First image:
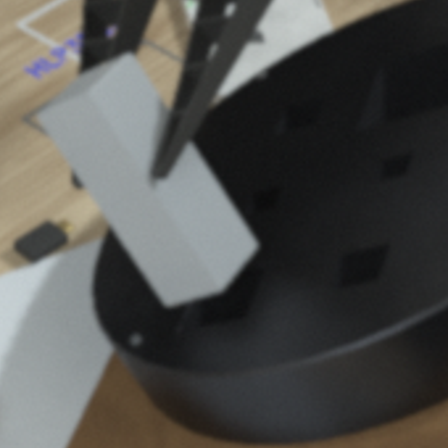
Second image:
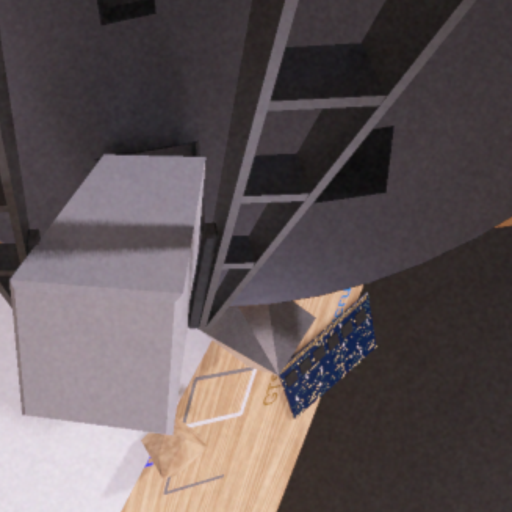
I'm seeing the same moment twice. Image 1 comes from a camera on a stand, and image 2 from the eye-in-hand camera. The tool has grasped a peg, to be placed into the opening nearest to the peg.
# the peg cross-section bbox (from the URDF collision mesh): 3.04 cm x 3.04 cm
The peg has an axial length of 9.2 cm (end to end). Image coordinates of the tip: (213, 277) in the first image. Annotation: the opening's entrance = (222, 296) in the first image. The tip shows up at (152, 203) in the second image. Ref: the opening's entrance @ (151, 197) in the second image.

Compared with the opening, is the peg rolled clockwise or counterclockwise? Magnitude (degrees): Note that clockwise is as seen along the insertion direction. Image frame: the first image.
Clockwise, 8.8°
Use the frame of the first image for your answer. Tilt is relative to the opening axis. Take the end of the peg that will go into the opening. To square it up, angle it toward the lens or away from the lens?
Away from the lens
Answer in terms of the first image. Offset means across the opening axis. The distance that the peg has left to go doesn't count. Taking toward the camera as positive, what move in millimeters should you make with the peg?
1.5 mm
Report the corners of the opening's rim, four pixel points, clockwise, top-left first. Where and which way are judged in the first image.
(201, 278), (265, 264), (244, 316), (178, 330)
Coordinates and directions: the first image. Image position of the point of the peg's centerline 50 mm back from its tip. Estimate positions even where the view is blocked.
(144, 174)
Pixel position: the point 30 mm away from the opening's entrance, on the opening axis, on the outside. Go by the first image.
(185, 240)
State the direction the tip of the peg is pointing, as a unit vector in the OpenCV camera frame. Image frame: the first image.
[0.53, 0.79, 0.30]
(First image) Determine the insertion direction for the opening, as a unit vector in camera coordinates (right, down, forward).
[0.48, 0.74, 0.48]
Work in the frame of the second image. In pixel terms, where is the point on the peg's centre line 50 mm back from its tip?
(127, 269)
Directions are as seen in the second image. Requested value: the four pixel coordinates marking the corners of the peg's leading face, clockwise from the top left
(108, 157), (201, 160), (194, 248), (108, 243)
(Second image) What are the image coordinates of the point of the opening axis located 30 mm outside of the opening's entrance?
(155, 243)
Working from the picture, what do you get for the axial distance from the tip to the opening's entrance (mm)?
8.5 mm
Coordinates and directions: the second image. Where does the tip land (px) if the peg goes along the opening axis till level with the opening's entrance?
(151, 192)
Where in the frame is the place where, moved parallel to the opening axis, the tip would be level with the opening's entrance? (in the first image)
(223, 293)
